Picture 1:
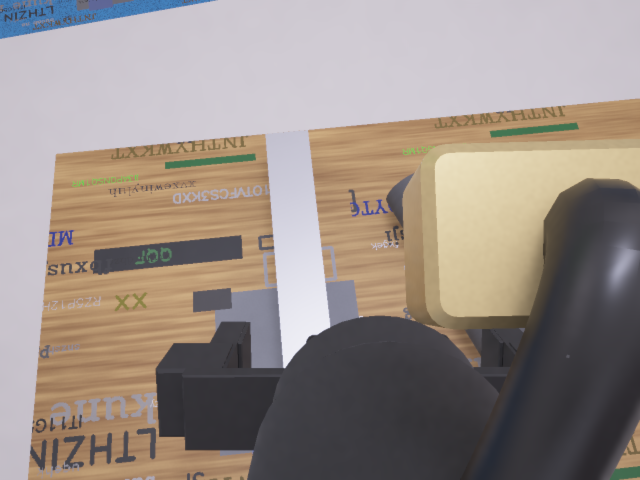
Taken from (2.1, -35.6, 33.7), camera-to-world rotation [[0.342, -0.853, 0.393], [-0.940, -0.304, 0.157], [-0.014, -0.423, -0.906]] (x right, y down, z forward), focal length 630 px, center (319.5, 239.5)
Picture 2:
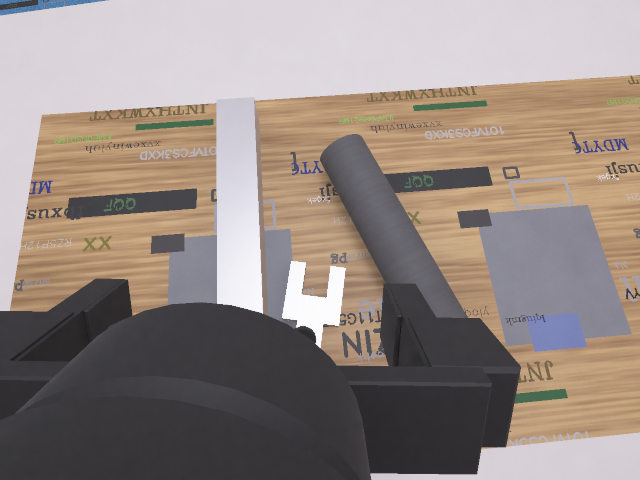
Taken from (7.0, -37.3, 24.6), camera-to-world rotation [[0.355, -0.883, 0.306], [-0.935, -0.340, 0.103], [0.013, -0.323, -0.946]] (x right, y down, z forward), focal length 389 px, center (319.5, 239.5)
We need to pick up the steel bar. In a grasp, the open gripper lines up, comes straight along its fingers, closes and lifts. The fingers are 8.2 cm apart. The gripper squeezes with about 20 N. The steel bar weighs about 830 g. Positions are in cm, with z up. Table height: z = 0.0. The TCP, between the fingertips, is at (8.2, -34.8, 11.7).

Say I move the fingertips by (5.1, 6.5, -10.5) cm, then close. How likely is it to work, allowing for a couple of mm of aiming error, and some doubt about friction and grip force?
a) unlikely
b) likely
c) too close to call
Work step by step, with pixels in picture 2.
Open fingertips: (155, 221) and (283, 224)
Their height above the table: 1.2 cm
Way in: clear.
The fingers overlap it by 2.5 cm from their tips.
Width at the pads: 2.5 cm
Once gripped, the pads press on it head-on.
Weight: about 830 g
Center of mass: (241, 211)
The pads can hold that.
Answer: b
